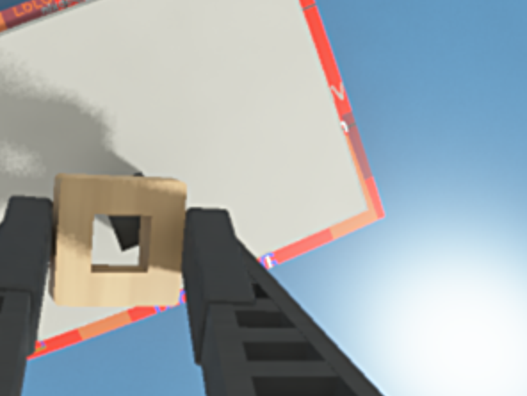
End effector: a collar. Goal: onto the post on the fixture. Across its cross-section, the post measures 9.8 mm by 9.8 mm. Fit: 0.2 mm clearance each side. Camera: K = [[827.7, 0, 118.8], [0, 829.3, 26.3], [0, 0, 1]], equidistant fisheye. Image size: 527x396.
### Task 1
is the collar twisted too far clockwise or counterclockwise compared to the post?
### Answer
clockwise

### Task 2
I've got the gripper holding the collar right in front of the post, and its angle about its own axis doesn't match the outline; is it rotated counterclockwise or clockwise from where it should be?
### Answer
It's rotated 24° clockwise from where it should be.

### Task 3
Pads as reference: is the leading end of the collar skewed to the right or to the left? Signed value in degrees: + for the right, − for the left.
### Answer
-13

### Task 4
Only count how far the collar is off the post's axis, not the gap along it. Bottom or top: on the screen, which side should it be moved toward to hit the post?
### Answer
top

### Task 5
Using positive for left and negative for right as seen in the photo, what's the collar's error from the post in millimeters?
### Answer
+5 mm

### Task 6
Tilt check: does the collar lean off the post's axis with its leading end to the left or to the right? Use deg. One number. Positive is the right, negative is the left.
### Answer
-9

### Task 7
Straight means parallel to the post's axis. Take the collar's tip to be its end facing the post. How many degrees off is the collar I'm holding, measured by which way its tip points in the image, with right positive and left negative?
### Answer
-9°

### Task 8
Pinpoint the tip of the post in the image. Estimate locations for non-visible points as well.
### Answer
[137, 219]

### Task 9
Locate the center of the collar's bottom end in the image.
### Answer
[112, 236]

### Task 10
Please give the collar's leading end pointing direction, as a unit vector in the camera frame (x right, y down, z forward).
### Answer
[-0.25, 0.06, 0.97]

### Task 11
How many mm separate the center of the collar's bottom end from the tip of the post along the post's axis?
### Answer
Unclear when looking along the axis: roughly 0 to 12 mm. A look from the side would settle it.

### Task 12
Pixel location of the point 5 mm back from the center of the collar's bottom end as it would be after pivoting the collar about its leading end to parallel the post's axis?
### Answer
[114, 243]

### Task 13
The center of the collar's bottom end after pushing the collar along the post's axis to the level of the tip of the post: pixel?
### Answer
[109, 229]

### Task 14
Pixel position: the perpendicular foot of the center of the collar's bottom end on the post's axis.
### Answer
[140, 226]

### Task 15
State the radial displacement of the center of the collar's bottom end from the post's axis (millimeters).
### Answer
5 mm
